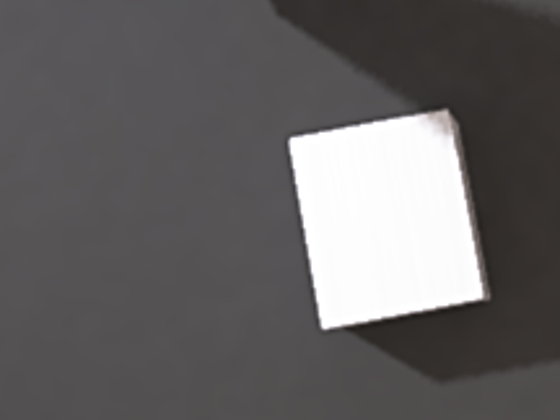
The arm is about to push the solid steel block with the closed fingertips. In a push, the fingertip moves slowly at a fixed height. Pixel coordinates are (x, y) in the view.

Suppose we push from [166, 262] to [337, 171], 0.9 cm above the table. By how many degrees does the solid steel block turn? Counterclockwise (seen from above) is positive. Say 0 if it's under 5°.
-21
